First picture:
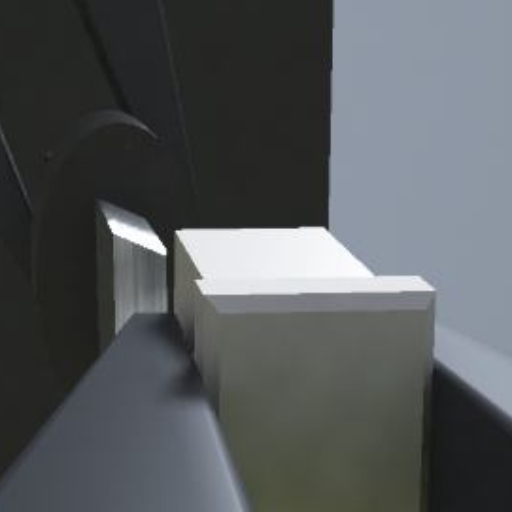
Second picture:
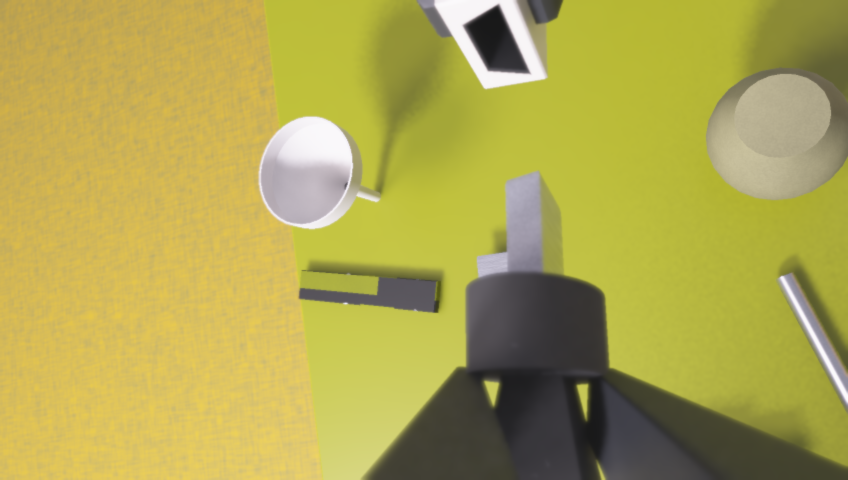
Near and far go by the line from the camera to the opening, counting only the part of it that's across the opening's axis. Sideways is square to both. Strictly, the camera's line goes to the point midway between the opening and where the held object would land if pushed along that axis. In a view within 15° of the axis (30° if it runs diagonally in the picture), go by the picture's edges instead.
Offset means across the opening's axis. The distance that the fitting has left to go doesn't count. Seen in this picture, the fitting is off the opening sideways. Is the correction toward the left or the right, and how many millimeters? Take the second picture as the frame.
Toward the left, 6.2 mm
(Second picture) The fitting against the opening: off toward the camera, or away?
away
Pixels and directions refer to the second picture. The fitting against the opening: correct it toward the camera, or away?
toward the camera
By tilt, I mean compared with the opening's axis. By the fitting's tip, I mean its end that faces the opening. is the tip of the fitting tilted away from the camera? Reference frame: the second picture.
no
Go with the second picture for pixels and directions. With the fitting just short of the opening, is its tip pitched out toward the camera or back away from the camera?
Out toward the camera
